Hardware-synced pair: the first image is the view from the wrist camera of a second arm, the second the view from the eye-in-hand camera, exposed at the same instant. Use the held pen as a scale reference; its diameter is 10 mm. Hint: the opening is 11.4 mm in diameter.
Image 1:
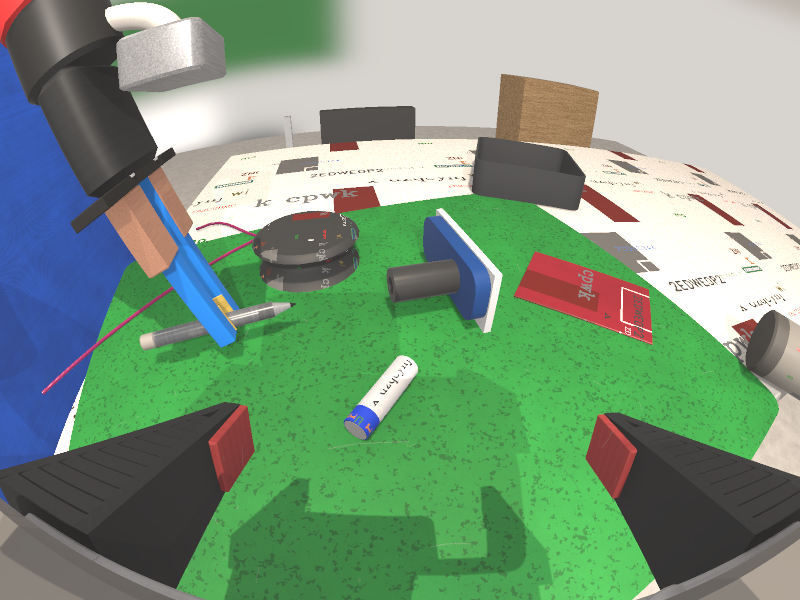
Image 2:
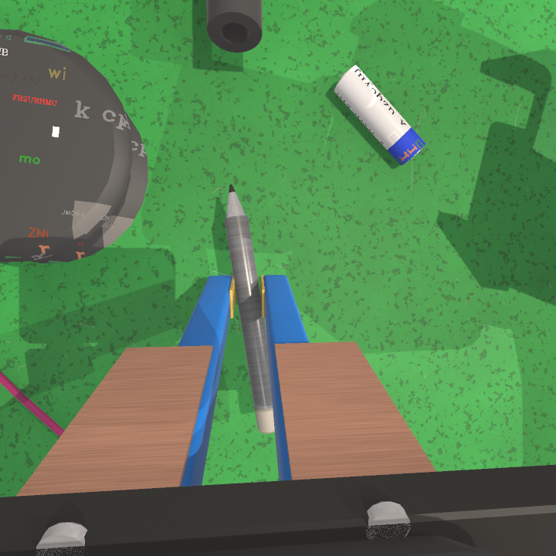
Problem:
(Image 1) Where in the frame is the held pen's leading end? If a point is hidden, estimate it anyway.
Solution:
(295, 303)
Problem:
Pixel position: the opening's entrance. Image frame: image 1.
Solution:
(390, 285)
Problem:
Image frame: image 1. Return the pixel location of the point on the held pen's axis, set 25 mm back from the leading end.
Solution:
(257, 313)
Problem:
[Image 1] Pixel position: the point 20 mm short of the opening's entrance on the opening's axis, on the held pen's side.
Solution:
(359, 290)
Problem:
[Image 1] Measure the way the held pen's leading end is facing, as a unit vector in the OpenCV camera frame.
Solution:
[0.91, -0.24, 0.33]
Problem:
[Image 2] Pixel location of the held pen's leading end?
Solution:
(230, 184)
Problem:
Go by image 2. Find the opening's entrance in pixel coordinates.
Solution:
(234, 33)
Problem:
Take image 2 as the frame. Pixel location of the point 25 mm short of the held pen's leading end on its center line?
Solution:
(240, 243)
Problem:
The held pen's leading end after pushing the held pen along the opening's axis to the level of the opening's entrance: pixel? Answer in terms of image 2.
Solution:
(229, 41)
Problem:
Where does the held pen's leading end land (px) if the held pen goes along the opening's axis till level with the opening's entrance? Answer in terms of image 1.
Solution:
(389, 288)
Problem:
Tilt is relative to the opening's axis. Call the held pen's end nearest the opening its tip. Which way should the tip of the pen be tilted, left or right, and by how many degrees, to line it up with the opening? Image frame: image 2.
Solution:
Right, 8 degrees
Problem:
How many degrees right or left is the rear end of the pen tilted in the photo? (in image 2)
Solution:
8° right.
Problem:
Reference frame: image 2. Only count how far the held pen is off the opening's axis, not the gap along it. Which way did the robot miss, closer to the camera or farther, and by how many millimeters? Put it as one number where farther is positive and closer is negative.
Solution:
+4.2 mm
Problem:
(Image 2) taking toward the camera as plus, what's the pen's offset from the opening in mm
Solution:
-4.2 mm
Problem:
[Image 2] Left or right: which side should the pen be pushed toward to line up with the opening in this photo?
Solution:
right
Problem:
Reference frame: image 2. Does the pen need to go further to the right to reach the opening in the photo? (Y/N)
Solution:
Y
